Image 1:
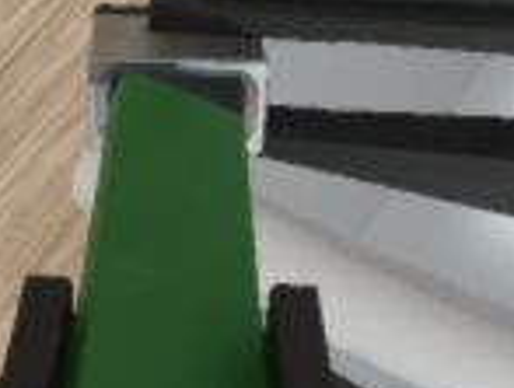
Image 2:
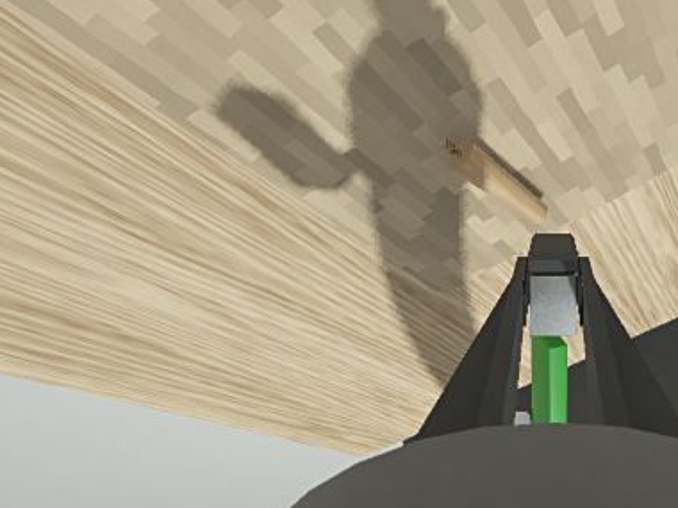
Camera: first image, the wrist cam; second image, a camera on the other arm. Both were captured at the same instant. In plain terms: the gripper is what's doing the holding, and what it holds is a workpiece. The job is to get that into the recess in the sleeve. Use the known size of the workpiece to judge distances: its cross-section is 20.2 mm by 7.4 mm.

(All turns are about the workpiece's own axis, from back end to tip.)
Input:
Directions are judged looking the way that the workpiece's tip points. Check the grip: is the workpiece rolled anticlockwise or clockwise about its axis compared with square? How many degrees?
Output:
21.2° clockwise

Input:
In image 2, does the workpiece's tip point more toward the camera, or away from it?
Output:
toward
